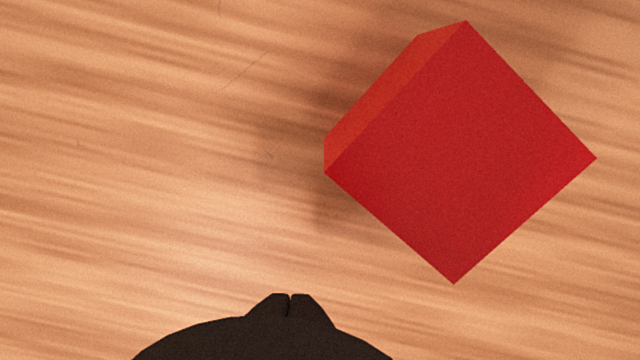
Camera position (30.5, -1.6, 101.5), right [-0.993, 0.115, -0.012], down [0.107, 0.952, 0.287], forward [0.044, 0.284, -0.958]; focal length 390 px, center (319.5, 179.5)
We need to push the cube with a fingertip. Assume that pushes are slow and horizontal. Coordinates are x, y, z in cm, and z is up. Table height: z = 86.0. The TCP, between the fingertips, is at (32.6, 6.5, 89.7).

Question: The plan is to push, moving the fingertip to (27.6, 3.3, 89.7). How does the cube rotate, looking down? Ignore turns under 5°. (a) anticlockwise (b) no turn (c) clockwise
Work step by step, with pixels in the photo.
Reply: The push goes from (290, 308) to (430, 210).
In the photo, it goes mostly right.
The center of mass is at (433, 146). Projected to the push's height, it's at (442, 153).
The push's line passes below the center of mass.
Pushing right, below the center of mass, turns it counterclockwise.
Answer: a
